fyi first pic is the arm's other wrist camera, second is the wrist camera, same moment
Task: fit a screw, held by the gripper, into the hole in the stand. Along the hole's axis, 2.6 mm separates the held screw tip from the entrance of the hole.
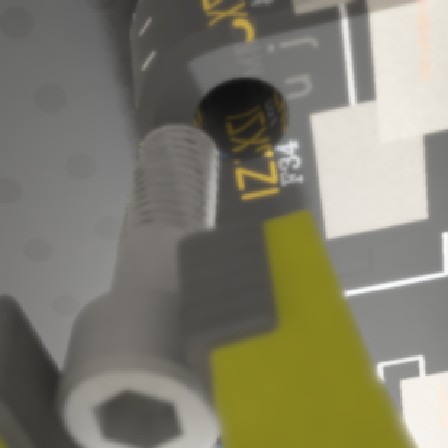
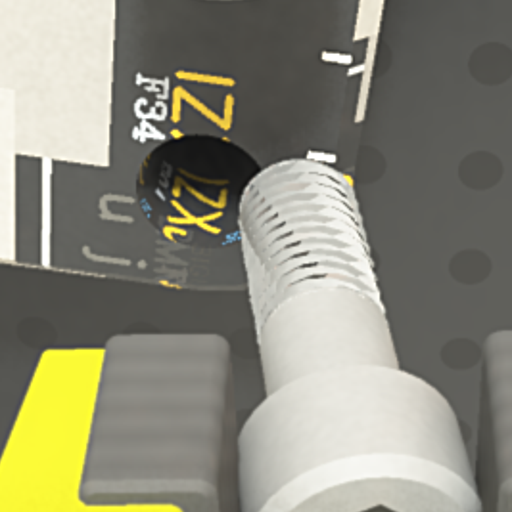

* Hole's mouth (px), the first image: (241, 120)
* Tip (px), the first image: (178, 157)
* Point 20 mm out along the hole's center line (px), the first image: (262, 217)
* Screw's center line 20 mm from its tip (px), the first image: (161, 269)
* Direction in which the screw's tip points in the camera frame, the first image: [0.12, -0.71, 0.69]
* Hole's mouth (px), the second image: (202, 192)
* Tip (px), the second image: (296, 208)
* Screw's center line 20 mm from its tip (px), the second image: (327, 353)
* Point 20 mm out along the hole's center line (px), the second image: (174, 337)
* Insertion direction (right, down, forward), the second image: [0.03, -0.67, 0.74]
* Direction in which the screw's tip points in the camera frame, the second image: [-0.14, -0.66, 0.74]
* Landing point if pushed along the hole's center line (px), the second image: (298, 191)
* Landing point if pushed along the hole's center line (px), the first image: (177, 146)

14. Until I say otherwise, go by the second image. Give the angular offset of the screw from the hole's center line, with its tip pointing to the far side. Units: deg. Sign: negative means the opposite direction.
+2

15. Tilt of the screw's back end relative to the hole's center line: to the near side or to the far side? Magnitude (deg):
2 degrees to the near side

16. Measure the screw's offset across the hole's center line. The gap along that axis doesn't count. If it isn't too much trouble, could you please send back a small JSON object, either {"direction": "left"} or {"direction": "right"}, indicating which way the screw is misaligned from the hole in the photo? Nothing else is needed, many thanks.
{"direction": "right"}

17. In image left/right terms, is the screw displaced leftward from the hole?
No

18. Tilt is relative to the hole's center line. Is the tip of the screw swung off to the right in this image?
No.

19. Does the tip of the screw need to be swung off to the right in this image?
Yes.

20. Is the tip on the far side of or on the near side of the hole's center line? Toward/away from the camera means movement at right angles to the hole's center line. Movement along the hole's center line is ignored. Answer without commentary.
Near side

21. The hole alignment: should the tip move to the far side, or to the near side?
Far side

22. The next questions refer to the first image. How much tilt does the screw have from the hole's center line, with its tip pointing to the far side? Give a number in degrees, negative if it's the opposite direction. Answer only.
-2

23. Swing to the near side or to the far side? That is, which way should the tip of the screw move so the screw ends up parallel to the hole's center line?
Far side
